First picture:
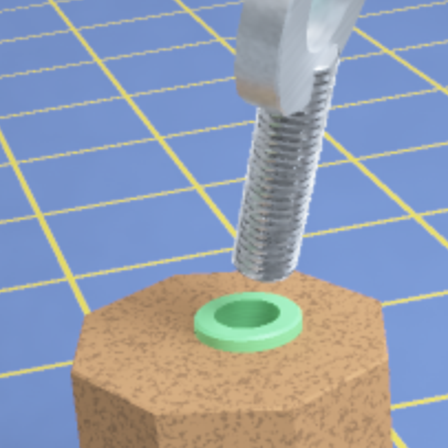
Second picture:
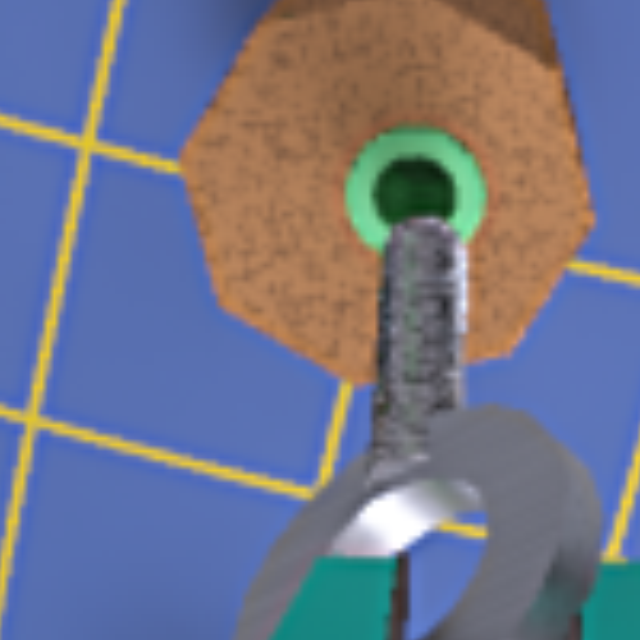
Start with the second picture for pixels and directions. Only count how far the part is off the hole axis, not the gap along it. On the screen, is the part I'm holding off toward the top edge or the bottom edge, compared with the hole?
bottom
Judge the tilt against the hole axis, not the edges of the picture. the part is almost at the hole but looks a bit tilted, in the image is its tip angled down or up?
its tip is angled up.
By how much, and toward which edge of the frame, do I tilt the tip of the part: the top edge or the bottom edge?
22° toward the bottom edge
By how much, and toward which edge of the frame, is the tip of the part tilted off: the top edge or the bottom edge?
22° toward the top edge
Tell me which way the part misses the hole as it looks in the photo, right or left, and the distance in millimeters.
Right, 1.2 millimeters
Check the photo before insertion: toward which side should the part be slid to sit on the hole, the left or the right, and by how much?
The left, 1.2 mm
